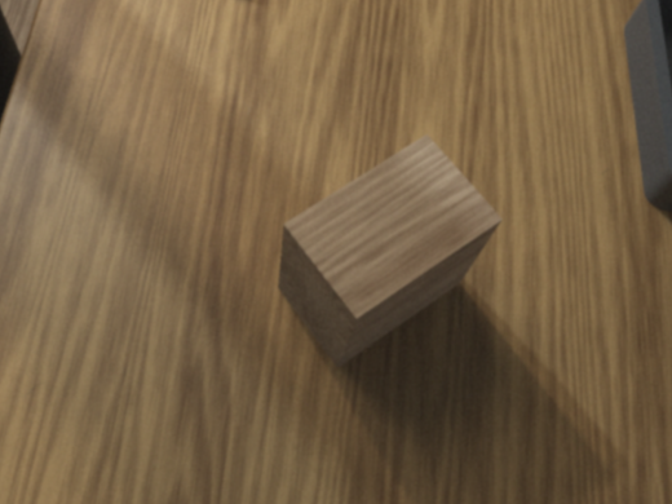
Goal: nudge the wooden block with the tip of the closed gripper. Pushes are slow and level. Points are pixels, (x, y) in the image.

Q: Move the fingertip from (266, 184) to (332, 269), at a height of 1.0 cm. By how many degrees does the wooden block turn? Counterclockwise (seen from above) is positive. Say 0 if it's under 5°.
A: 46
